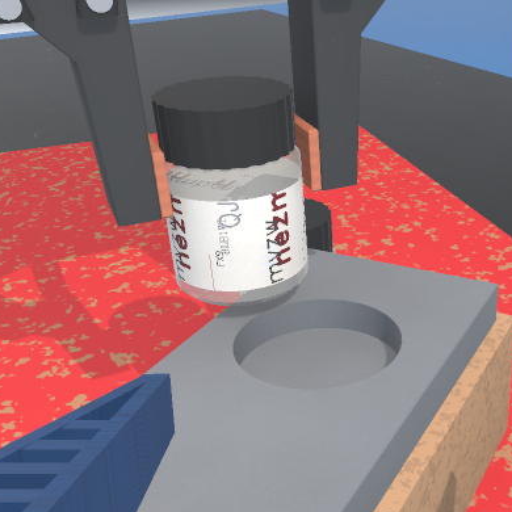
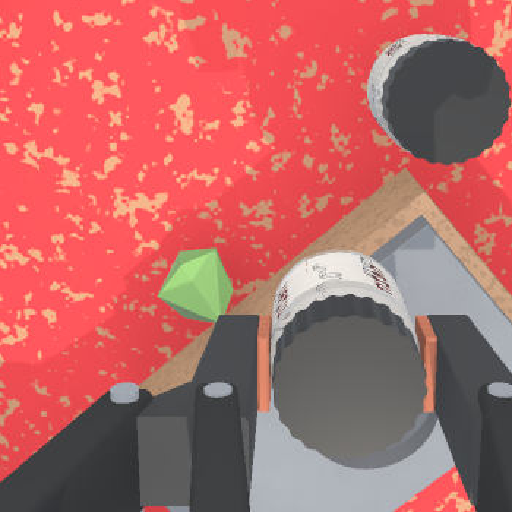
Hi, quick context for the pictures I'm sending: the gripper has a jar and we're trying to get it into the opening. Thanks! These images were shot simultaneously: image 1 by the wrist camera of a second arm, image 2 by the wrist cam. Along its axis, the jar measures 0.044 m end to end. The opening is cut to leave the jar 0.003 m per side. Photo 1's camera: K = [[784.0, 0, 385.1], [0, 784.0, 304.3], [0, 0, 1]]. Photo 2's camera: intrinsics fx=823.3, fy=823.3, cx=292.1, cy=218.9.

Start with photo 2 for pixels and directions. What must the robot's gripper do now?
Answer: Move the jar 3.2 mm right and 28.2 mm away from the camera. Then guide it straight in.
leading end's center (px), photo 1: [243, 278]
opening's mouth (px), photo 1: [317, 340]
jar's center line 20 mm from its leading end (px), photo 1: [234, 200]
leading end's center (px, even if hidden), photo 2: [337, 308]
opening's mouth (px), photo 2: [367, 403]
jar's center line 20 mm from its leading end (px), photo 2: [342, 340]
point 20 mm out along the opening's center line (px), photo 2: [375, 442]
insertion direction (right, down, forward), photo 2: [0.00, -0.23, 0.97]
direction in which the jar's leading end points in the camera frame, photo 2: [0.00, -0.23, 0.97]
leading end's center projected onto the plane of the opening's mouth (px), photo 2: [336, 302]
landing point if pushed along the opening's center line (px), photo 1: [245, 295]
